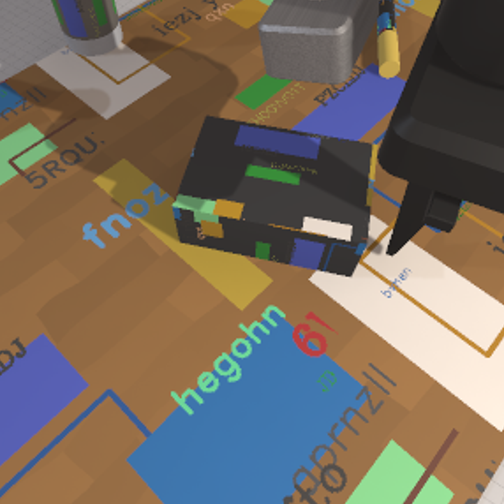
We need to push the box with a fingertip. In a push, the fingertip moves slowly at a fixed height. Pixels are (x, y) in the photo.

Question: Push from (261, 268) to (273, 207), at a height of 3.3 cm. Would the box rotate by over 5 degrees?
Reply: No.
